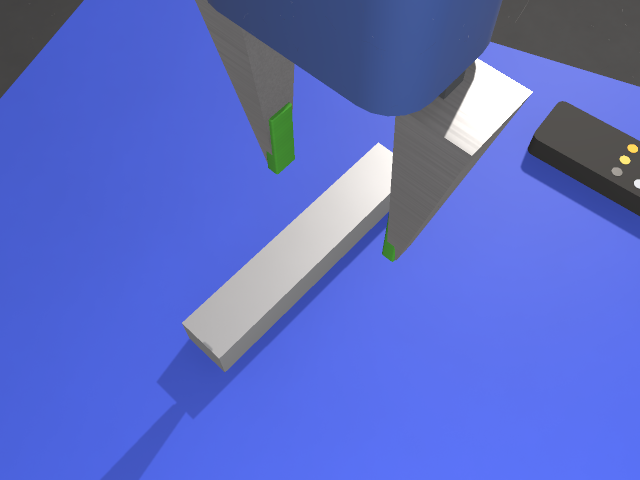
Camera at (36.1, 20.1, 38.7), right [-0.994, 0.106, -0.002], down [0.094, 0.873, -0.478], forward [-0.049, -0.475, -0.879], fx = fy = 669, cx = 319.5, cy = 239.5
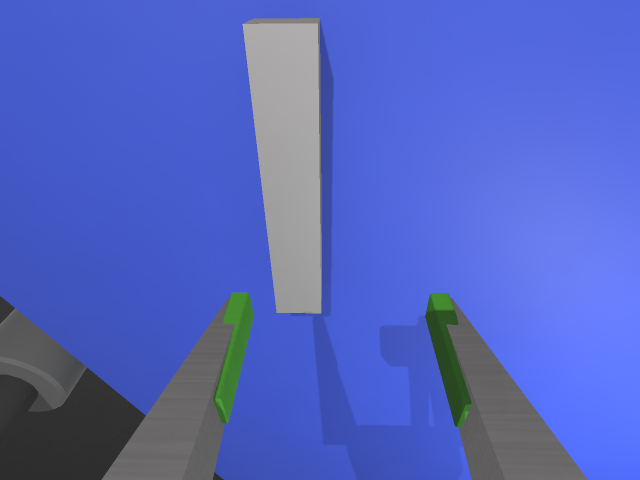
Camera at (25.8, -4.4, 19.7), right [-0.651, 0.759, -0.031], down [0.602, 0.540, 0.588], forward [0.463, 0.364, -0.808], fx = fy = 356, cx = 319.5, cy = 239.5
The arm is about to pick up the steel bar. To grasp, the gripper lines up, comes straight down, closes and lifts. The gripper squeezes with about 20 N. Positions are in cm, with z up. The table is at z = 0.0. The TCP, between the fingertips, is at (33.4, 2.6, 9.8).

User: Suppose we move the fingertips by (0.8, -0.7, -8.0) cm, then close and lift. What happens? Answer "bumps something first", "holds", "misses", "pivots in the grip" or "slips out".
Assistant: holds

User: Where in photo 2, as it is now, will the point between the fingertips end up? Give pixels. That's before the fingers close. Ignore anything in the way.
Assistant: (318, 204)

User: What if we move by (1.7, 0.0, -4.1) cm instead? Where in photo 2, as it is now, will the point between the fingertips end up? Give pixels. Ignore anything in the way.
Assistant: (315, 263)

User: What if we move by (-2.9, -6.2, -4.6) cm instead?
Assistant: (271, 106)

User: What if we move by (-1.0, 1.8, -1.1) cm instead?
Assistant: (385, 292)

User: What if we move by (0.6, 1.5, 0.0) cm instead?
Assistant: (356, 329)

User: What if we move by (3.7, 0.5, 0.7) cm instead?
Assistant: (290, 366)

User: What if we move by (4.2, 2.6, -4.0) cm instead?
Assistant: (322, 313)

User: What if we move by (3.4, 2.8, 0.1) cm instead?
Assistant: (333, 372)

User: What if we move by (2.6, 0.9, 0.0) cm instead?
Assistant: (313, 344)
